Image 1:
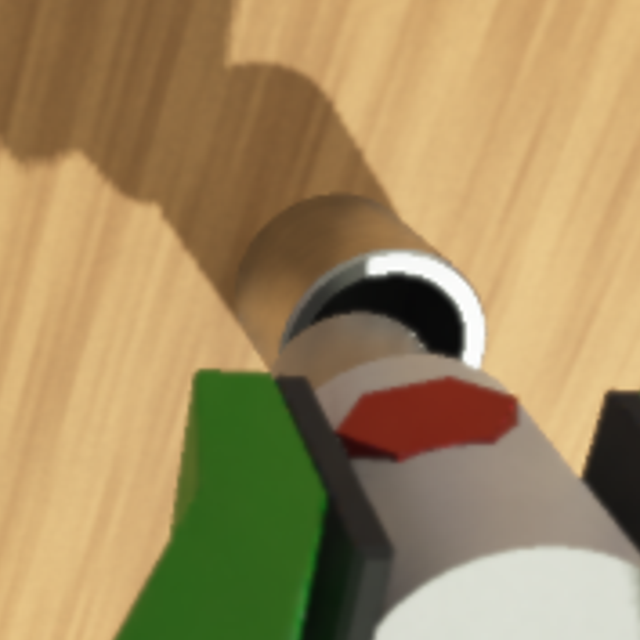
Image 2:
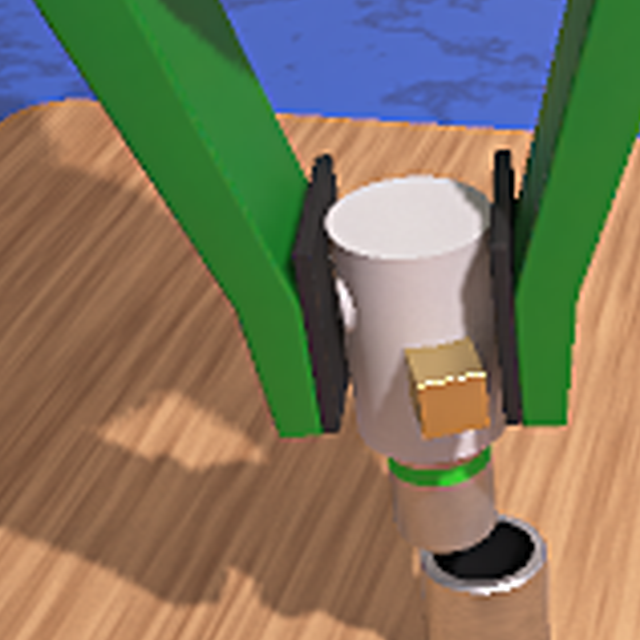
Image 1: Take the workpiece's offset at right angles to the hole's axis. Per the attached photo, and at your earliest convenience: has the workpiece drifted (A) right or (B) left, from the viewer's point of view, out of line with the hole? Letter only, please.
B

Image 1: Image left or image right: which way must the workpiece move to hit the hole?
Image right

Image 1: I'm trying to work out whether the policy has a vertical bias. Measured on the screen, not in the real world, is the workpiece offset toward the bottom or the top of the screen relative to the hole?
Bottom

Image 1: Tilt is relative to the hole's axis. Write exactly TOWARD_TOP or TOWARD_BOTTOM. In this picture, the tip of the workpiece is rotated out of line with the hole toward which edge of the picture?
TOWARD_TOP

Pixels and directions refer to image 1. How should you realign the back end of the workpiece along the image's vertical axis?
Tilt it up

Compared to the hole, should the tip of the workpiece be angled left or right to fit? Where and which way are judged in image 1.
Left.

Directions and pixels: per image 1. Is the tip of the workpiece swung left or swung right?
It's swung right.

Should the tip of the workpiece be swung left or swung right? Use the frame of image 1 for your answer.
It should be swung left.
